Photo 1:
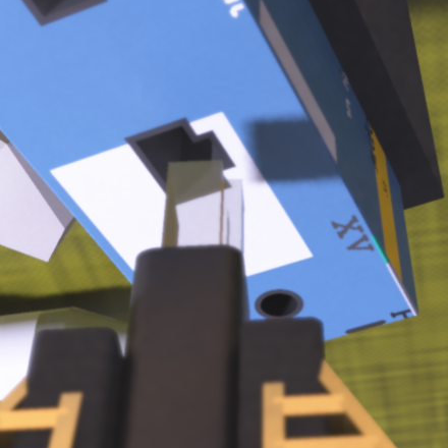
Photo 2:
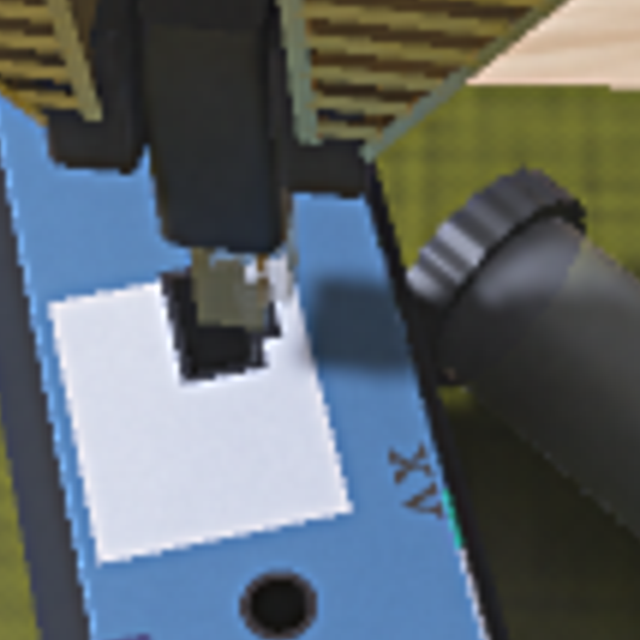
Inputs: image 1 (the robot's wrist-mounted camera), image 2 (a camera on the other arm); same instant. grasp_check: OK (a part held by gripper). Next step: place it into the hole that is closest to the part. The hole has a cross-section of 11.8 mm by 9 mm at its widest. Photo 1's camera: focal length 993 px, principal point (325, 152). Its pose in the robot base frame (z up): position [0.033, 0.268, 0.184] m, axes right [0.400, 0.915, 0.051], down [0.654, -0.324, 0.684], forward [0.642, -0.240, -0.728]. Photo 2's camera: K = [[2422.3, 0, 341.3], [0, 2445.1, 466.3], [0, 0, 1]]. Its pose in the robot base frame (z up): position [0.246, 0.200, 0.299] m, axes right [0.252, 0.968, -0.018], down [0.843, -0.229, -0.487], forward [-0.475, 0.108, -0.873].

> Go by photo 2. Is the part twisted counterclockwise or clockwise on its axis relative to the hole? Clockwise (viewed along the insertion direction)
clockwise
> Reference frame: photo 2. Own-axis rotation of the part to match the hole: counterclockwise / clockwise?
counterclockwise
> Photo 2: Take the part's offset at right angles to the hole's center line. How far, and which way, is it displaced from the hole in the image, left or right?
3 mm right
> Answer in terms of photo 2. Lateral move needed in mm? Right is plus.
-3 mm
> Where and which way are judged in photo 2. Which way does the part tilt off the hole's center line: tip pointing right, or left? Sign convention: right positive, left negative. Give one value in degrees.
0
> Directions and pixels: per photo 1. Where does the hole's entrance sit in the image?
(179, 163)
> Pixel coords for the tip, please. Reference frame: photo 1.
(200, 192)
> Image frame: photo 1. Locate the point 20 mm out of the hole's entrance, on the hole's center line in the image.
(170, 280)
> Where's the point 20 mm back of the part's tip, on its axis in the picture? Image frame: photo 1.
(192, 319)
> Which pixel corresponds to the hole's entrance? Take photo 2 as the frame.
(212, 319)
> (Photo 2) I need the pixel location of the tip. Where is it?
(240, 278)
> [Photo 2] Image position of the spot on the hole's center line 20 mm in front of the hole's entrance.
(199, 206)
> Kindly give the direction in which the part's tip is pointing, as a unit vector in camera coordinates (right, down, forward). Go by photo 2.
[0.02, 0.49, 0.87]
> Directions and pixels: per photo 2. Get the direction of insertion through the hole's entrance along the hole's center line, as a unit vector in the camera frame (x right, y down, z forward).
[0.02, 0.49, 0.87]
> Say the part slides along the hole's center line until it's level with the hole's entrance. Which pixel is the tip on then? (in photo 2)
(244, 314)
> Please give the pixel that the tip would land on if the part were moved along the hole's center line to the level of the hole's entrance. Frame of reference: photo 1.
(202, 156)
